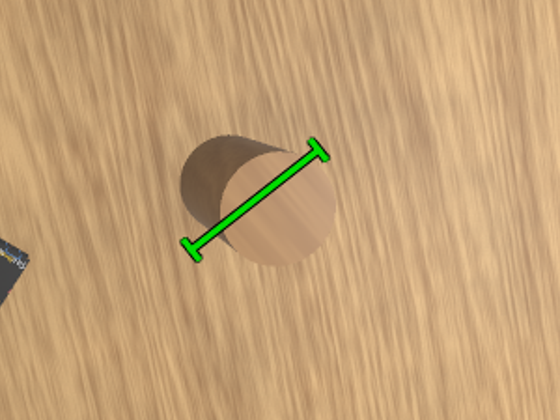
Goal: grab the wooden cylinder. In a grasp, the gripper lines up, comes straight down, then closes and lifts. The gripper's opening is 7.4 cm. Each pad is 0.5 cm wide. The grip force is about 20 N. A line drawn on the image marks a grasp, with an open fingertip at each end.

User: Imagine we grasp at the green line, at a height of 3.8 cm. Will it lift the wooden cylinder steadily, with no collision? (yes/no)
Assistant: yes
